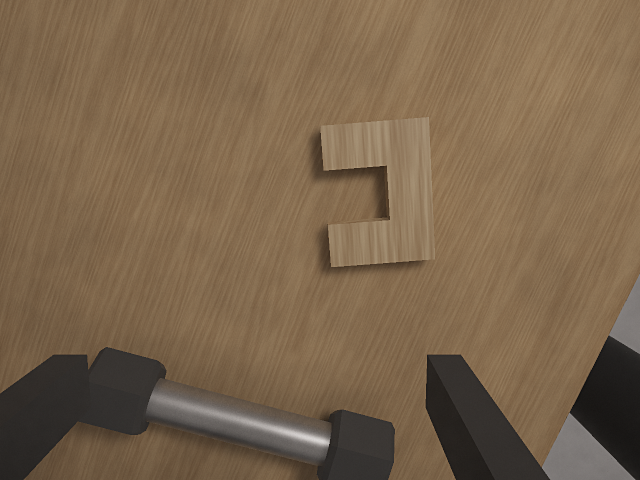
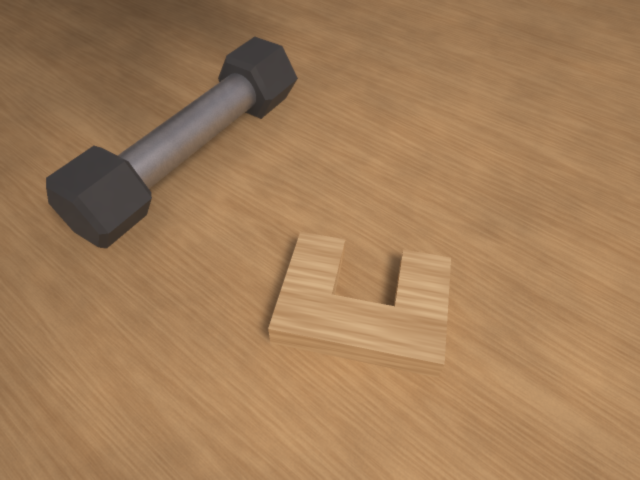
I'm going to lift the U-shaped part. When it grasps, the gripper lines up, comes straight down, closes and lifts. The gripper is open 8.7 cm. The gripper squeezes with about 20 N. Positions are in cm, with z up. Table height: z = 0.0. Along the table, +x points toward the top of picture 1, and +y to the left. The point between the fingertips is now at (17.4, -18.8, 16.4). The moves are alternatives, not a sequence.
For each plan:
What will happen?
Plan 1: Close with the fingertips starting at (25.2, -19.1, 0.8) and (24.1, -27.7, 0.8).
It's held firmly, and lifts cleanly.
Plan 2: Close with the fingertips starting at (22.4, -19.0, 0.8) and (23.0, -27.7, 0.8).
It's held firmly, and lifts cleanly.
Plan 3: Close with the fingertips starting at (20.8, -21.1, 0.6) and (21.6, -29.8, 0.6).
It's held firmly, and lifts cleanly.
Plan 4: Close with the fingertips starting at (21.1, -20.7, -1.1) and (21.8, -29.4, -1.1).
A finger hits the table on the way in.
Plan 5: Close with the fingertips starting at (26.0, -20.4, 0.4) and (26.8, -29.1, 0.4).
The fingers miss it, and close on air.
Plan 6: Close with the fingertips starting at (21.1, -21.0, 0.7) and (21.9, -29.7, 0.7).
It's held firmly, and lifts cleanly.
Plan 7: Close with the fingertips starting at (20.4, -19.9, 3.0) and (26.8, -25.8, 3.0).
The fingers miss it, and close on air.
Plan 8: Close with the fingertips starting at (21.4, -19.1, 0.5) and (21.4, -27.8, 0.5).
It's held firmly, and lifts cleanly.
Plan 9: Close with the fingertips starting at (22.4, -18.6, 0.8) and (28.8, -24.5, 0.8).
A finger catches its edge, and pushes it aside.
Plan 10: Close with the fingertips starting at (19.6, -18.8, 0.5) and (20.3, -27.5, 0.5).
It's held firmly, and lifts cleanly.
